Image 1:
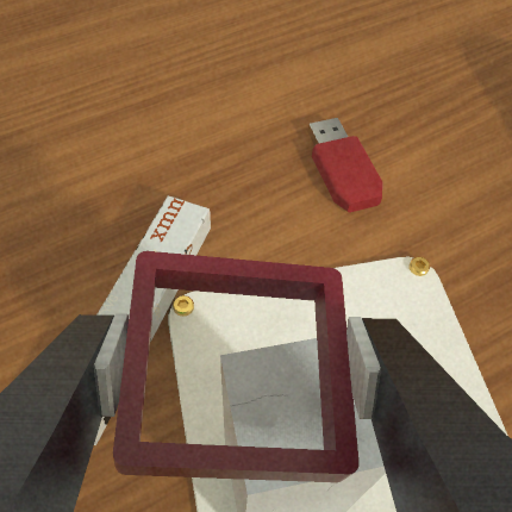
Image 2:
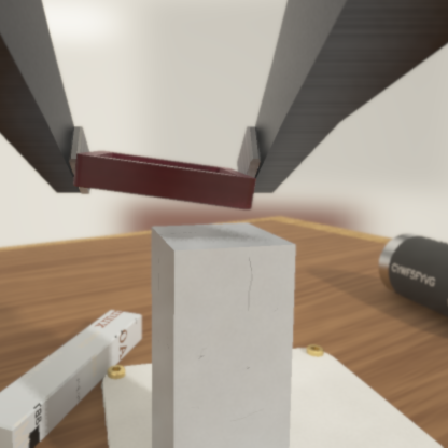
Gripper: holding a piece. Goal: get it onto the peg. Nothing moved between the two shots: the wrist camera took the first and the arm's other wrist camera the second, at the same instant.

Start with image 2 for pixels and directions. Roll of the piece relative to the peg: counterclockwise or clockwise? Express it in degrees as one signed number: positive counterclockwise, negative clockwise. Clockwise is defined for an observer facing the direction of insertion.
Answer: -11.8
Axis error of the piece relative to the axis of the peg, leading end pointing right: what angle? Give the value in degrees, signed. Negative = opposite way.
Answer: -8.0
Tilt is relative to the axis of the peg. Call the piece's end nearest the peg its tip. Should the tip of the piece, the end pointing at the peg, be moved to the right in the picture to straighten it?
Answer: Yes
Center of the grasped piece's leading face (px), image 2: (162, 188)
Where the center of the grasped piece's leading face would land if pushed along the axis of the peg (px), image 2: (162, 232)
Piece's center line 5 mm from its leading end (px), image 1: (239, 357)
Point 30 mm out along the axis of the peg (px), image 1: (328, 330)
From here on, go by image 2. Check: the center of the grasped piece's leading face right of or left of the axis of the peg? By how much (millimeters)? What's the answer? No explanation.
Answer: Left, 12 mm
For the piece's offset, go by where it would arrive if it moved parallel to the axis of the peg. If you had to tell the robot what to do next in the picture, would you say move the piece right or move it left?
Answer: I'd say move it right.
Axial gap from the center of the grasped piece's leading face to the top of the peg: 10 mm
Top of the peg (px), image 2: (216, 234)
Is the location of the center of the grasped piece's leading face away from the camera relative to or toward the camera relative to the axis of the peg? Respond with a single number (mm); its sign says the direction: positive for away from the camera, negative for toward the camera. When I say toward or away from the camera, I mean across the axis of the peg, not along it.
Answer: 2
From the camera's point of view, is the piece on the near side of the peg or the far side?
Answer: The far side.
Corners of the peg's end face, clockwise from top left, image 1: (220, 355), (351, 331), (394, 464), (247, 495)
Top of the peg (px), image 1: (303, 407)
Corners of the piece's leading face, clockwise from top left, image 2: (71, 186), (99, 173), (226, 190), (253, 211)
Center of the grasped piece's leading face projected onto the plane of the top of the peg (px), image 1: (235, 391)
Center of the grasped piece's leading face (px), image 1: (235, 369)
